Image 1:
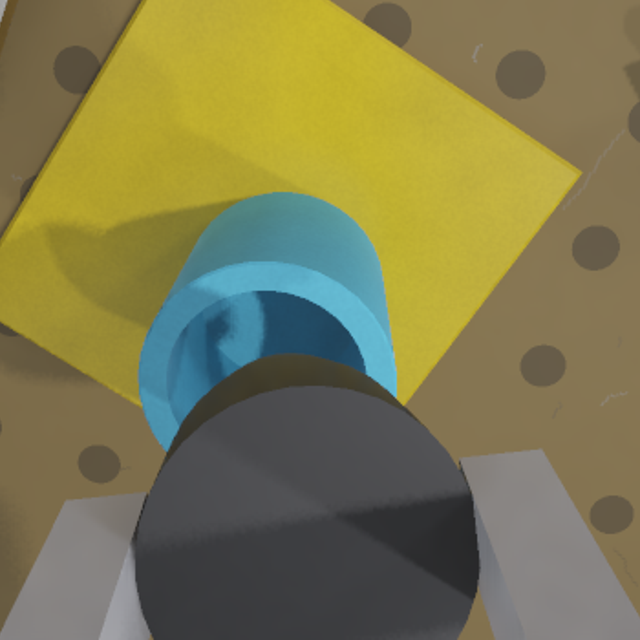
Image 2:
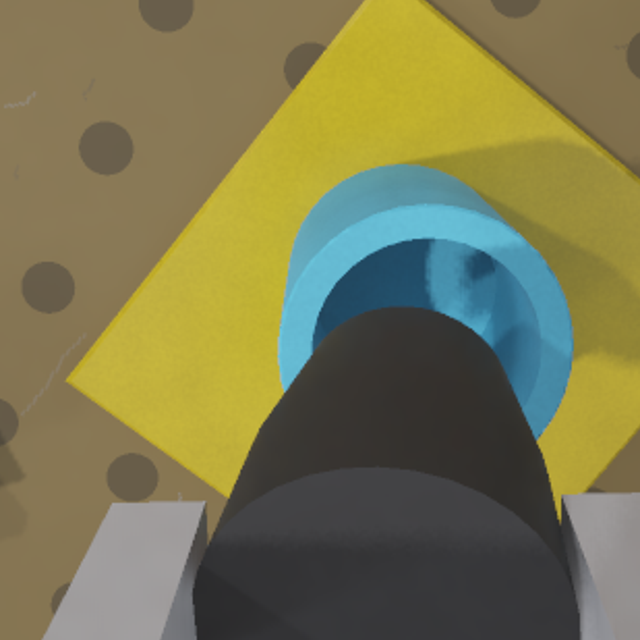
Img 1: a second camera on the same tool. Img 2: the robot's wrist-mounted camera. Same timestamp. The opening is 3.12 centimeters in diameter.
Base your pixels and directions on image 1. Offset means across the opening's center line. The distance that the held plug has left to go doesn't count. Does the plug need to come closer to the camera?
No.
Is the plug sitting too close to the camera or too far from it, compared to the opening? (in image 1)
Too close
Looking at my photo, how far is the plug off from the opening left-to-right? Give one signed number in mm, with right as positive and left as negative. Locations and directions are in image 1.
+4.4 mm
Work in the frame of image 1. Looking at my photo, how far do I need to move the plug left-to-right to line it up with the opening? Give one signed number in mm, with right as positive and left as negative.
-4.4 mm
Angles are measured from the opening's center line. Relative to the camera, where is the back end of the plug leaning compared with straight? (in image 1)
Toward the camera
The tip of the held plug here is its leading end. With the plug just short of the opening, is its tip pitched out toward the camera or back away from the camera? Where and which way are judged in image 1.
Back away from the camera
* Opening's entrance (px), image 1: [266, 386]
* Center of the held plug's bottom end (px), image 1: [288, 443]
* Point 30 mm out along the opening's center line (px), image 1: [246, 496]
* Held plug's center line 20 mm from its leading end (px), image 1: [298, 497]
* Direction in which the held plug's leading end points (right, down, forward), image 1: [-0.07, -0.03, 1.00]
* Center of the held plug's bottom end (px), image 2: [405, 400]
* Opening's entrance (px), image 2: [427, 352]
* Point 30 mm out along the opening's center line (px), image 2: [457, 439]
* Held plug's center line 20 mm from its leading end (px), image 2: [394, 511]
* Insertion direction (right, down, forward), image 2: [-0.05, -0.14, 0.99]
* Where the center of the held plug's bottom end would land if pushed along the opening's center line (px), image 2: [394, 352]
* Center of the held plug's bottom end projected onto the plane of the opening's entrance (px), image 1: [295, 383]
